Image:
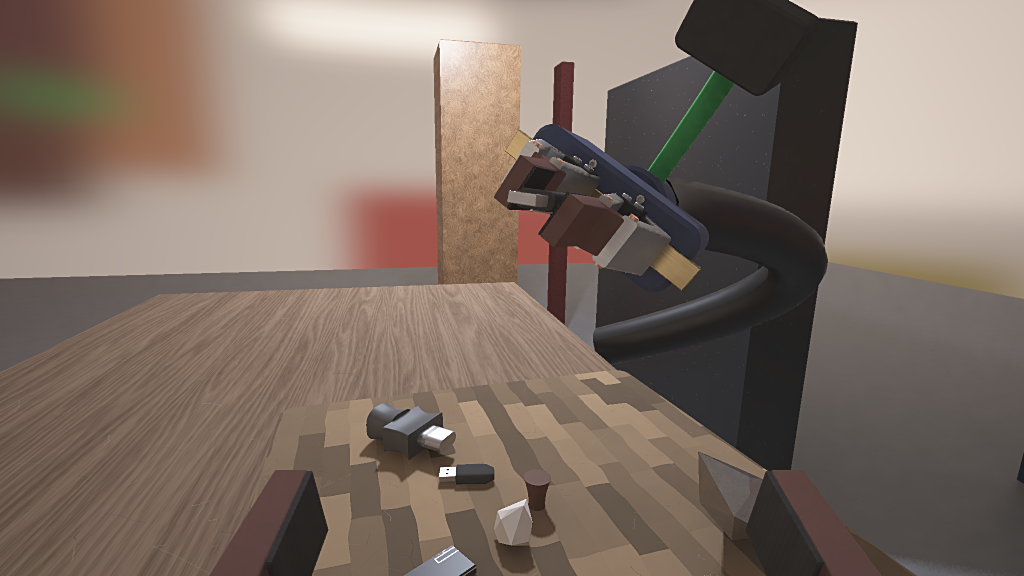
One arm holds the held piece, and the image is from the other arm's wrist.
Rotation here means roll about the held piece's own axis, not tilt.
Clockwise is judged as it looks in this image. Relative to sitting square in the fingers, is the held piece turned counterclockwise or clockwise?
counterclockwise

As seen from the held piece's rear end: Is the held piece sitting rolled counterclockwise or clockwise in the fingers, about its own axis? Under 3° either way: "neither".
clockwise

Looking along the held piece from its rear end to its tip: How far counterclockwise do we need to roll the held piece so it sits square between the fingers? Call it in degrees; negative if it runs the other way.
28

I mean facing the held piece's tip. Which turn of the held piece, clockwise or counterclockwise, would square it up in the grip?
clockwise
